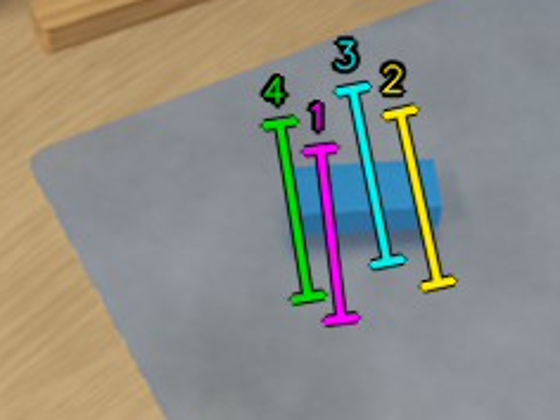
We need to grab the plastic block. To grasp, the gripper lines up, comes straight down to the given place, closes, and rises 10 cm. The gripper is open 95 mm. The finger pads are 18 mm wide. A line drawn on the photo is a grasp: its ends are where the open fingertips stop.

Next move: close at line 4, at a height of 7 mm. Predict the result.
It's held firmly, and lifts cleanly.
